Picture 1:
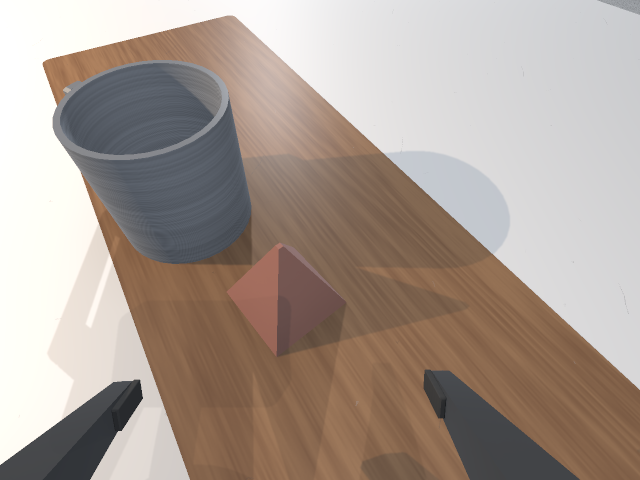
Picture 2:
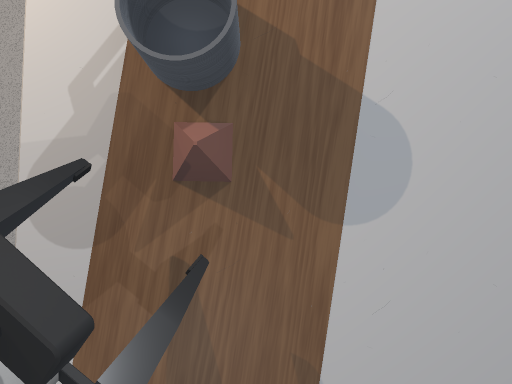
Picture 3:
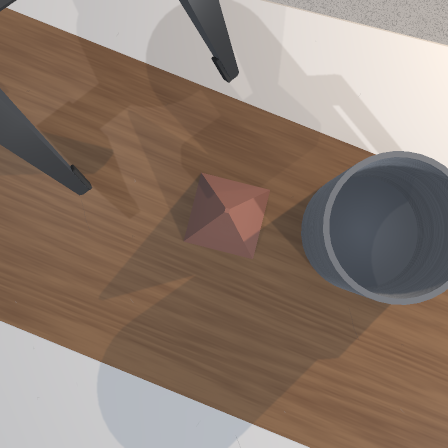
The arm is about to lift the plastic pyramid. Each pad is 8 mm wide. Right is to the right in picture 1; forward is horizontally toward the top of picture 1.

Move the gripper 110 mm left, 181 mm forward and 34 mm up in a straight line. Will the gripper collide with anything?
Yes
